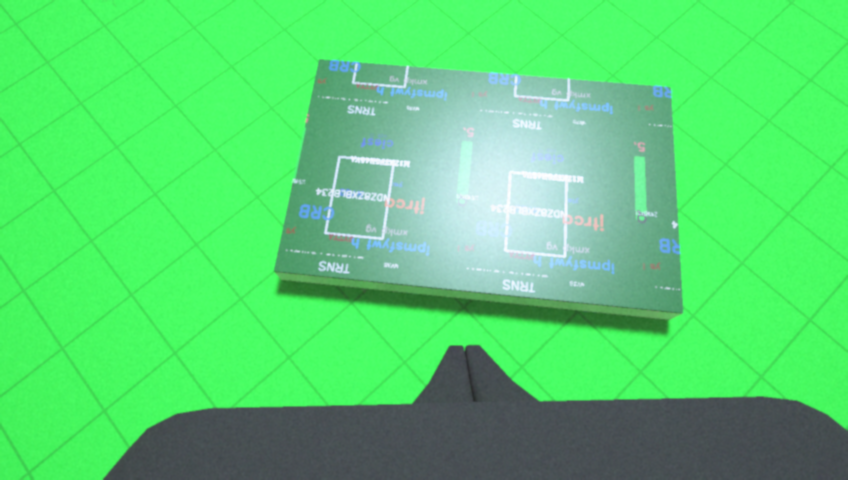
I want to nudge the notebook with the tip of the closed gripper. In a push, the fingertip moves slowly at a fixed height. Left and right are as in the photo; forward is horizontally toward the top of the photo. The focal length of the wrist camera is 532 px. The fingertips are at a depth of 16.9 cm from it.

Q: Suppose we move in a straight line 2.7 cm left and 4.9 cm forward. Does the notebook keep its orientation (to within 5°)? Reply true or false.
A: false
